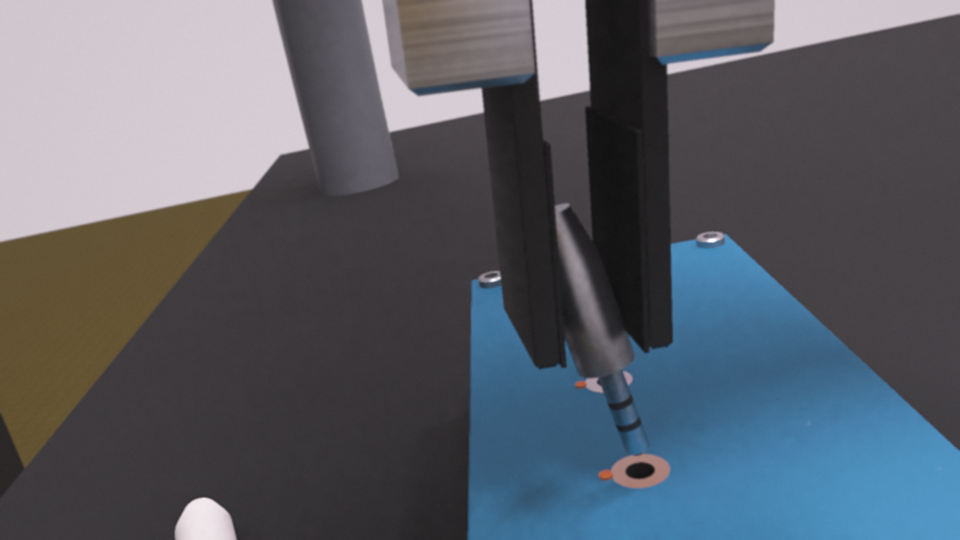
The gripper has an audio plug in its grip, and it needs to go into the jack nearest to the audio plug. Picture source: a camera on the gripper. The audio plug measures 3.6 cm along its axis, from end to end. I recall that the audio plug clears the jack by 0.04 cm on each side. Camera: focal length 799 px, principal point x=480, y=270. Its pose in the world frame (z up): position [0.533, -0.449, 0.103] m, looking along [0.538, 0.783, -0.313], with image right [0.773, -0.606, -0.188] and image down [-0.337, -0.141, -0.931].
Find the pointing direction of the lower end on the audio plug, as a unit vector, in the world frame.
[0.10, -0.17, -0.98]
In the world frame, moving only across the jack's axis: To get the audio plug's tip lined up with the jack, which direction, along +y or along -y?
+y
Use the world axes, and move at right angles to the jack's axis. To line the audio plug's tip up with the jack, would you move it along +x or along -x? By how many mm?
0.8 mm +x
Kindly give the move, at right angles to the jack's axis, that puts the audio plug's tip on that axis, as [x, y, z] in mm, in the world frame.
[0.8, 1.1, 0.0]
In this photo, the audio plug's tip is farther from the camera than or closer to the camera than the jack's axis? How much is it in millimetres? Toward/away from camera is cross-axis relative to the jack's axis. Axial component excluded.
1.4 mm closer
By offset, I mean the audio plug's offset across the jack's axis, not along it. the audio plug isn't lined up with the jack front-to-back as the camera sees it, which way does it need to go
back, away from the camera
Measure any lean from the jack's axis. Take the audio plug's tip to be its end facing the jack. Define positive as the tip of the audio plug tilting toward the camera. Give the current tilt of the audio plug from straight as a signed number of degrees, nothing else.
3.0
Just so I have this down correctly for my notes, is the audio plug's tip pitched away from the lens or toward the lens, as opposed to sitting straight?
Toward
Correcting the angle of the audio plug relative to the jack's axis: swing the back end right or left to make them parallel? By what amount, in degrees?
10.7° right
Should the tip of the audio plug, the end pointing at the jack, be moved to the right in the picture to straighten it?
No
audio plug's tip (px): x=638, y=451
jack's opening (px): x=640, y=470
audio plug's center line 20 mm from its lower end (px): x=591, y=323
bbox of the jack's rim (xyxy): [625, 462, 655, 479]
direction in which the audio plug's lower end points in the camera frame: [0.36, 0.90, 0.23]
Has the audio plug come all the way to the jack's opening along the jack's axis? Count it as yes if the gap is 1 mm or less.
no
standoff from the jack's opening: 4.1 mm
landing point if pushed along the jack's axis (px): x=642, y=476
